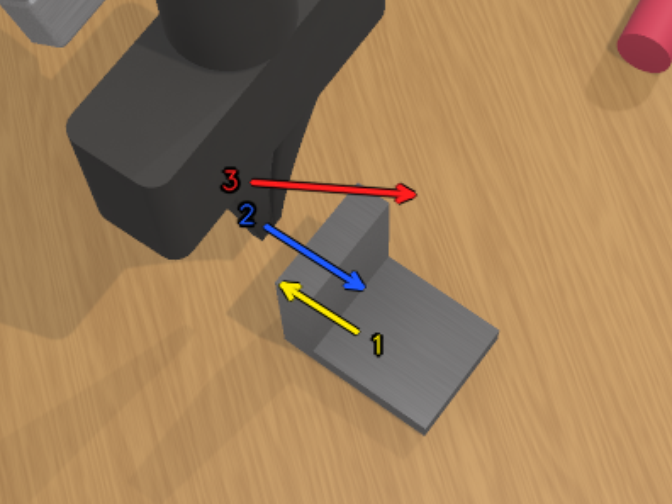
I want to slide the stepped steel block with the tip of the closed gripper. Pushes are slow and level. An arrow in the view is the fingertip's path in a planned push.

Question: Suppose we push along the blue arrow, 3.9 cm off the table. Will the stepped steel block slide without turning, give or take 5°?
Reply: Yes
